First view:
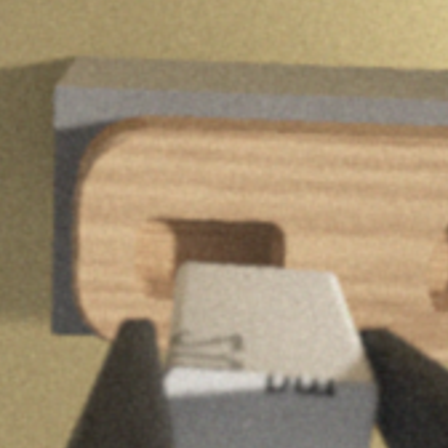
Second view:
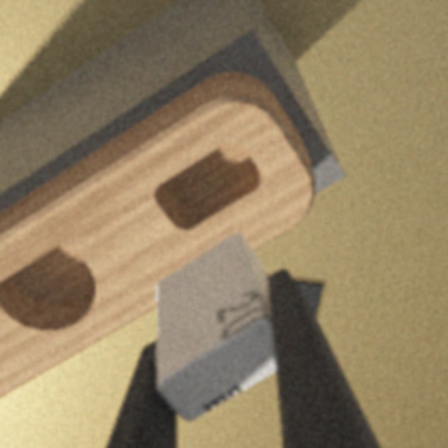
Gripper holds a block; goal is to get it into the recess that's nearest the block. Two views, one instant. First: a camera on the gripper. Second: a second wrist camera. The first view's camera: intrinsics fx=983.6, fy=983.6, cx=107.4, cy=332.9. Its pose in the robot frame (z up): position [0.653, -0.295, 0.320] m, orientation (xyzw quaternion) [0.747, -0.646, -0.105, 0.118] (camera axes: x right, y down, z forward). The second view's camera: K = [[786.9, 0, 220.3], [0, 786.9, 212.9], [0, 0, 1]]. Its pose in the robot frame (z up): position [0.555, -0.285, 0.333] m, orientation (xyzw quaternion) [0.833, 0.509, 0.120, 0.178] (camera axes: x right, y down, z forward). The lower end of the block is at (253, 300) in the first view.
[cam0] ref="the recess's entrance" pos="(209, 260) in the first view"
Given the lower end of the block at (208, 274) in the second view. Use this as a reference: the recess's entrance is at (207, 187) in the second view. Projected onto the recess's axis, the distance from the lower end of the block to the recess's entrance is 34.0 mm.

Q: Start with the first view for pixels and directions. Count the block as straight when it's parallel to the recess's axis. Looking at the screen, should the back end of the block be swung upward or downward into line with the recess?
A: upward
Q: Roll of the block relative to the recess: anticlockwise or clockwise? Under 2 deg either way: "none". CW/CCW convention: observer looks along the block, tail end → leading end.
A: none
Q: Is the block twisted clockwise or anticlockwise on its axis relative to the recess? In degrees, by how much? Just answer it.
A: 0 deg
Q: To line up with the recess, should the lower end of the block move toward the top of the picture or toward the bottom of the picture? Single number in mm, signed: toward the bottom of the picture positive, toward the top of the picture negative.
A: 3.2
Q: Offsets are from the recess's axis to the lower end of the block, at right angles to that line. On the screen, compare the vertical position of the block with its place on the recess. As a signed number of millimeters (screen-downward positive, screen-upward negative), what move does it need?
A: +3.2 mm
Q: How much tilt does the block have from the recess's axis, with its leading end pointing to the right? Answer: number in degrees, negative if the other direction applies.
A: 6
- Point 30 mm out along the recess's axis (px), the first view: (231, 315)
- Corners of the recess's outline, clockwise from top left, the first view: (136, 216), (289, 221), (281, 303), (132, 298)
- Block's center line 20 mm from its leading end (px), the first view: (259, 357)
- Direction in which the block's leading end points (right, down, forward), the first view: [0.11, -0.34, 0.93]
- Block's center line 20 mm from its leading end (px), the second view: (216, 323)
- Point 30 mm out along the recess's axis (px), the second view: (208, 246)
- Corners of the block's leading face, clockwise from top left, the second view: (153, 284), (239, 229), (263, 264), (179, 318)
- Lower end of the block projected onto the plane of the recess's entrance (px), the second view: (207, 202)
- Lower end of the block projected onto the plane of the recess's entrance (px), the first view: (224, 240)
